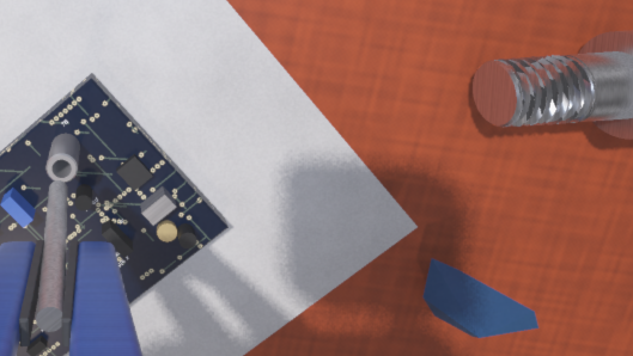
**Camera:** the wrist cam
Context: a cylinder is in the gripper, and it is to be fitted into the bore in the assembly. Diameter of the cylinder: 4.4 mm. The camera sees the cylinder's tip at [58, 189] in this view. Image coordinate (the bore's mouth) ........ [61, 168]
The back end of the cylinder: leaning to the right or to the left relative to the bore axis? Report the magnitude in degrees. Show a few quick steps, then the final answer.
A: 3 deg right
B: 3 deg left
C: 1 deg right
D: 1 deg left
Tip at [58, 189]
30 mm back along its center line: [53, 263]
If it were straight, that would be at [44, 263]
The difference has a component of 8.9 px to the right
At about 5.47 px/mm, that's 8.9 / 5.47 = 1.6 mm
Its back end leans asin(1.6 / 30) = 3° that way, so its tip points to the left
Answer: A

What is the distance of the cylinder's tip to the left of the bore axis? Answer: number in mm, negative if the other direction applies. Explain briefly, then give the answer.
Tip at [58, 189], bore at [61, 168]
Gap along the axis ≈ 10.3 mm
Pushed straight in, it lands at [61, 170]
Its miss has a component of 0.5 px to the right
Scale that way ≈ 3.92 px/mm
Offset = 0.5 / 3.92 = 0.1 mm
Answer: -0.1

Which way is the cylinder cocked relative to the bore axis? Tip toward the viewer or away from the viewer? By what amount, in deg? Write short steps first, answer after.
Tip at [58, 189]
30 mm back along its center line: [53, 263]
If it were straight, that would be at [44, 263]
The difference has a component of 1.8 px toward the viewer
At about 4.93 px/mm, that's 1.8 / 4.93 = 0.4 mm
Its back end leans asin(0.4 / 30) = 1° that way, so its tip points away from the viewer
Answer: 1 deg away

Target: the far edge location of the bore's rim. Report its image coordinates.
[60, 177]

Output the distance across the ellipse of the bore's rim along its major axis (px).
20

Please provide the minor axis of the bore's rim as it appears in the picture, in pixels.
18

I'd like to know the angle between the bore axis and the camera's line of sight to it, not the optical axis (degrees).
24
